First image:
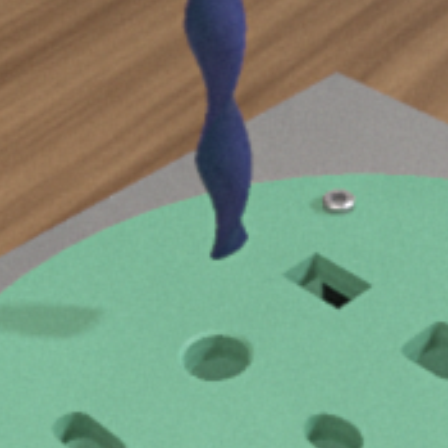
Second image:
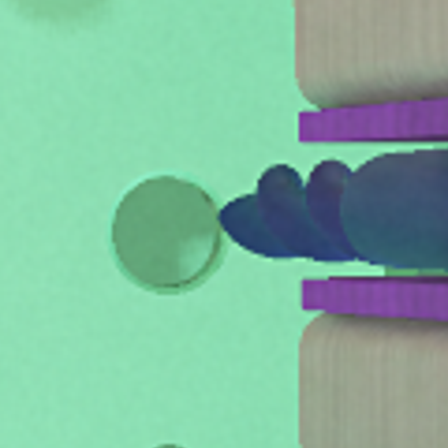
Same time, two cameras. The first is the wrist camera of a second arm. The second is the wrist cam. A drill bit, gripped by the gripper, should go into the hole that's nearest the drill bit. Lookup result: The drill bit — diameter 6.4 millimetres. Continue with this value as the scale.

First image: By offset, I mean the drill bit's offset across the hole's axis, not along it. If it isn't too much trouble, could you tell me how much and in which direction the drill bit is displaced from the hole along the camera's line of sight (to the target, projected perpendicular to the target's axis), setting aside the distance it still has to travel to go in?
4.1 mm away from the camera
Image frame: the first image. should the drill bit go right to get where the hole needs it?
no
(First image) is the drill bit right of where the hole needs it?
yes
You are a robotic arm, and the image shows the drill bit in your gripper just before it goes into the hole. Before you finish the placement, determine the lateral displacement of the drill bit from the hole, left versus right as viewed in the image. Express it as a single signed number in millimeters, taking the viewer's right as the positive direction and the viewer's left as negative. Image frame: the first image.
+2.7 mm
